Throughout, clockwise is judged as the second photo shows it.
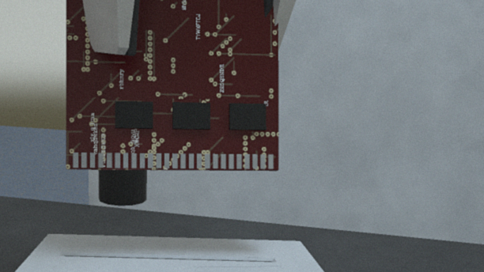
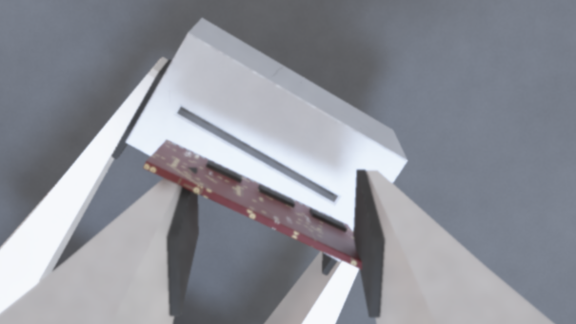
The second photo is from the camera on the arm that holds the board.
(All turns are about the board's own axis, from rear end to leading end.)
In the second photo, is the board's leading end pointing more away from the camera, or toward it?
away

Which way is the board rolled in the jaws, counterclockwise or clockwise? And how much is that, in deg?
clockwise, 25.1°
